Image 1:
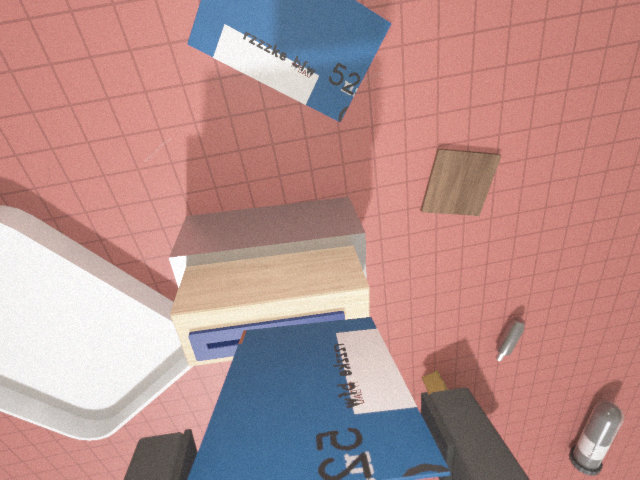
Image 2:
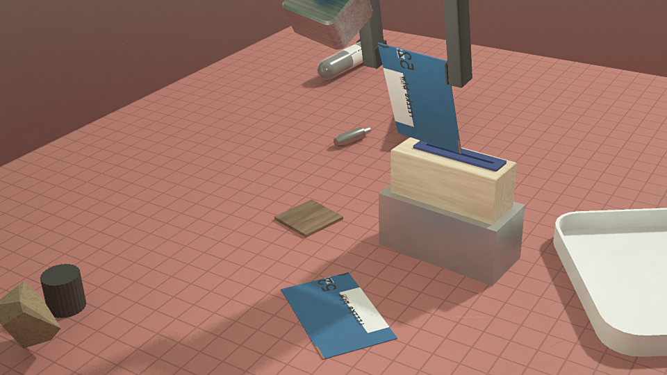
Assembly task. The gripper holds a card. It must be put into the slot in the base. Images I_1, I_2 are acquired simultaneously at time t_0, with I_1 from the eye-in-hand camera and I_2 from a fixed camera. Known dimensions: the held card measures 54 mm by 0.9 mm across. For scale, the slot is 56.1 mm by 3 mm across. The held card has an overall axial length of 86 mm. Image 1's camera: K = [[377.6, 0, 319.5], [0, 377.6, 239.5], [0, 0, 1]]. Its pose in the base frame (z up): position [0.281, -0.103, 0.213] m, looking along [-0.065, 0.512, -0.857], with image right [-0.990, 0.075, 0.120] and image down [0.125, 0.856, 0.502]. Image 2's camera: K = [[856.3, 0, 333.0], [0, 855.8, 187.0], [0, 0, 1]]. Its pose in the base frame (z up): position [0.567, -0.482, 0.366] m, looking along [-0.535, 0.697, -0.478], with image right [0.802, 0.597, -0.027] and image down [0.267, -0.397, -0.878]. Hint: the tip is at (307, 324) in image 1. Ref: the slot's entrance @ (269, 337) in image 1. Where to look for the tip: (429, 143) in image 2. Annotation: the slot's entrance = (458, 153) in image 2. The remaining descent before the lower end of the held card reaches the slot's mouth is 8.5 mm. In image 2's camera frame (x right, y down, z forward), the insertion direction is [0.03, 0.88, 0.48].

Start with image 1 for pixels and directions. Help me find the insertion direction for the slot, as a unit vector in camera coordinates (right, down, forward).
[-0.12, -0.50, 0.86]
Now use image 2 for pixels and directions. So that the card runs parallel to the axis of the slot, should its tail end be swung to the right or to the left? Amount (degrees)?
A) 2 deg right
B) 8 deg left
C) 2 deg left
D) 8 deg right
D
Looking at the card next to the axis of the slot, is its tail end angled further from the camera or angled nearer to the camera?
nearer
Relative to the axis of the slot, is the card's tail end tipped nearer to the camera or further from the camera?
nearer
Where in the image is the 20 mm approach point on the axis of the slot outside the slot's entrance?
(460, 128)
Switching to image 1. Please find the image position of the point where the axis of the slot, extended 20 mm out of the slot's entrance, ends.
(270, 373)
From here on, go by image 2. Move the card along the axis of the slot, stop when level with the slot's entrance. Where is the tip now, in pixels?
(428, 153)
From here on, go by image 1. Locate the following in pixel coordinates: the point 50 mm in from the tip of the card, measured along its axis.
(311, 389)
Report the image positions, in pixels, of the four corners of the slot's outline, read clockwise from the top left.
(206, 344), (330, 326), (330, 331), (208, 348)
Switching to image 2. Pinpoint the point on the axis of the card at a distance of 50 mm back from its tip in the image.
(419, 92)
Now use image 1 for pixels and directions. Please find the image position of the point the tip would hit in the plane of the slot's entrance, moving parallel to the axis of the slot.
(306, 310)
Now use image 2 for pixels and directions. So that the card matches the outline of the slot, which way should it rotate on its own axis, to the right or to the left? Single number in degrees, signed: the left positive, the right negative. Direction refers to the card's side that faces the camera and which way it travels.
-1
